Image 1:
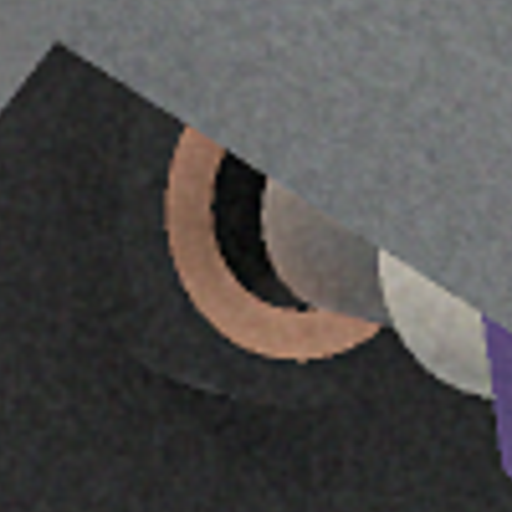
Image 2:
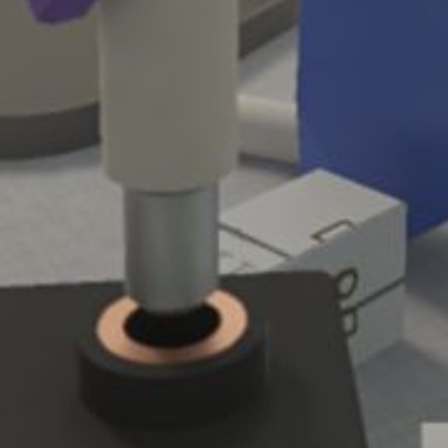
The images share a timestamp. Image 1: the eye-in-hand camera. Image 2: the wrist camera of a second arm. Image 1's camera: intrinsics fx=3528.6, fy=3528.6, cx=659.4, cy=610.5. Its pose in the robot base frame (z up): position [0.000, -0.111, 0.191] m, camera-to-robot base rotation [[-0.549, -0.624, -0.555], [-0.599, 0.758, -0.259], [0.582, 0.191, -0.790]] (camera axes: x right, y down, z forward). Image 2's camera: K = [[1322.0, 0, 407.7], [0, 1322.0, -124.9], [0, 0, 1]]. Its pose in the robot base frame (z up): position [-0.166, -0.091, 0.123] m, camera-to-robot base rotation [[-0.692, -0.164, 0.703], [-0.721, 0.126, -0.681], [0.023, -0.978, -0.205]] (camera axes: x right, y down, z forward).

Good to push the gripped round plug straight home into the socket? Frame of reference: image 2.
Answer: Yes. It's lined up and straight, so guide it straight in.
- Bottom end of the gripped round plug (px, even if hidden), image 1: (336, 209)
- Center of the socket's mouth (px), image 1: (306, 203)
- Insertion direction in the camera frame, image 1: [-0.58, -0.19, 0.79]
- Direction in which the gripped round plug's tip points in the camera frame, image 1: [-0.58, -0.19, 0.79]
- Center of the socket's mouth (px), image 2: (172, 322)
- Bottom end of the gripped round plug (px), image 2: (172, 298)
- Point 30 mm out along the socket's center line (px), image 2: (168, 27)
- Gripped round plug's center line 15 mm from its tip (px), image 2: (170, 152)
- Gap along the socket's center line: 2.6 mm
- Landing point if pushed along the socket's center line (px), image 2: (172, 322)
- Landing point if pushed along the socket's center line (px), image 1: (306, 203)
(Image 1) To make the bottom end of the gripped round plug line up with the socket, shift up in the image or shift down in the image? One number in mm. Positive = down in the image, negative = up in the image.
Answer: 0.0
